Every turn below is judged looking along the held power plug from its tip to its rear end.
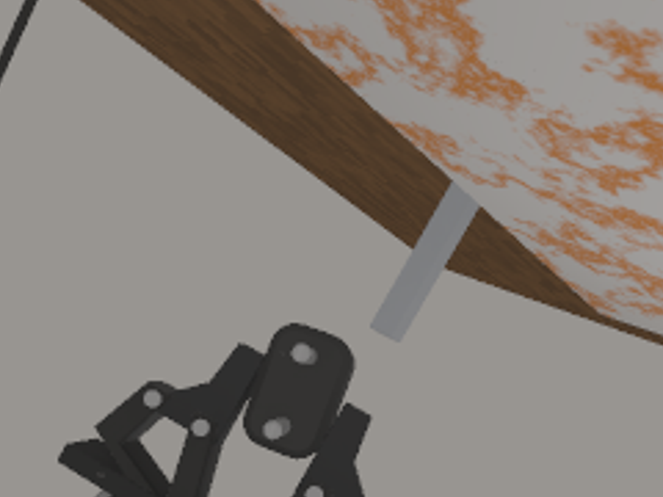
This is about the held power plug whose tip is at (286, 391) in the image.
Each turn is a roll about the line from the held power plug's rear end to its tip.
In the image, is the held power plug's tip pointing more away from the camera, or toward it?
Toward
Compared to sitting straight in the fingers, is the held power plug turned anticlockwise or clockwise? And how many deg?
9° anticlockwise
